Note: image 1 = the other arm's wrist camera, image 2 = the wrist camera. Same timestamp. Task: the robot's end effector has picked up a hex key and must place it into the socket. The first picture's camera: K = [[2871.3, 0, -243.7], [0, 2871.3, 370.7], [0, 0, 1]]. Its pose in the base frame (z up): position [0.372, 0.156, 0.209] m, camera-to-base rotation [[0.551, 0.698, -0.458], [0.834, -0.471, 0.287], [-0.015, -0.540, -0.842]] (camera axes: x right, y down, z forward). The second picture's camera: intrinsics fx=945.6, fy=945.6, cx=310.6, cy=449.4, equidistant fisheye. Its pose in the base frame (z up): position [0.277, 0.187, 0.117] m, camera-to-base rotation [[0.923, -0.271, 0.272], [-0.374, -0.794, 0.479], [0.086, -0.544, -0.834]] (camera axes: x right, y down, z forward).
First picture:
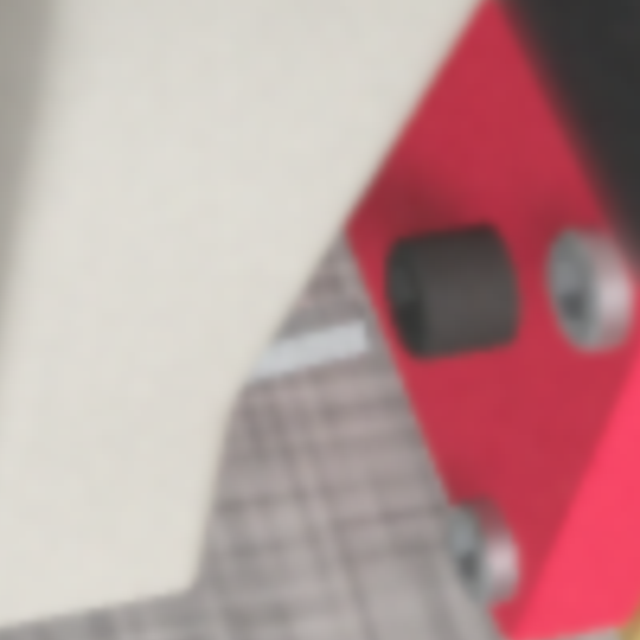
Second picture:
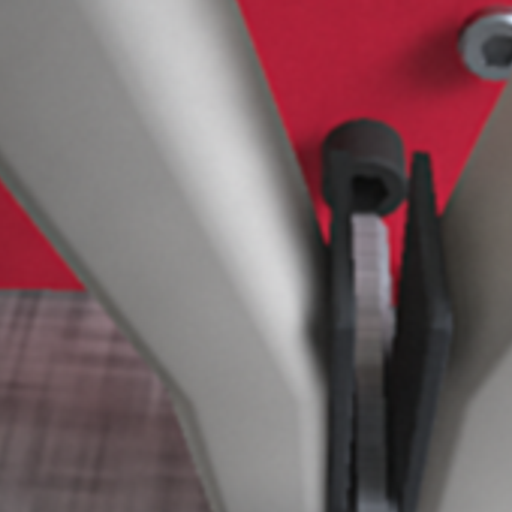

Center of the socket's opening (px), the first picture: [403, 301]
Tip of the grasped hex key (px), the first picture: [361, 324]
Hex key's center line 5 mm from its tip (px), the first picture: [283, 344]
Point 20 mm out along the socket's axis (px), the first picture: [89, 357]
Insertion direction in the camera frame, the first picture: [0.98, -0.18, 0.09]
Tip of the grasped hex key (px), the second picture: [363, 225]
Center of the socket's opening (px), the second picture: [365, 192]
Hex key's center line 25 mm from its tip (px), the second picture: [370, 485]
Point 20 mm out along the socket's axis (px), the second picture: [375, 369]
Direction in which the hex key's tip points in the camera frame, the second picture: [0.01, -0.90, 0.44]
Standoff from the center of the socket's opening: 2.4 mm
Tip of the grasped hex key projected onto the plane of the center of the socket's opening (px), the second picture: [362, 207]
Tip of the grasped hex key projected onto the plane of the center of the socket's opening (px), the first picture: [398, 318]

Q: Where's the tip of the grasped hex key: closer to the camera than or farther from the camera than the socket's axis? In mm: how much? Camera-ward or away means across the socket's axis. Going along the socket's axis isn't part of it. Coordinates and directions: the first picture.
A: Farther, 1.6 mm

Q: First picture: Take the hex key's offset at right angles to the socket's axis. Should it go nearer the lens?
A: Yes

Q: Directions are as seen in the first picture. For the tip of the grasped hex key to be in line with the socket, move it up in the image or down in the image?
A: Up

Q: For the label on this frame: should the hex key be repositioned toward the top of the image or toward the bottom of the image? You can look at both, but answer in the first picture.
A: Top

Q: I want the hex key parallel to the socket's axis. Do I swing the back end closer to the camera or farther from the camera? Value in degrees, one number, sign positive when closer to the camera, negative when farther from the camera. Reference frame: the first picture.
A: 6

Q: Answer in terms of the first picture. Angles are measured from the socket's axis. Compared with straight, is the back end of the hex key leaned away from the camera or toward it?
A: Away from the camera
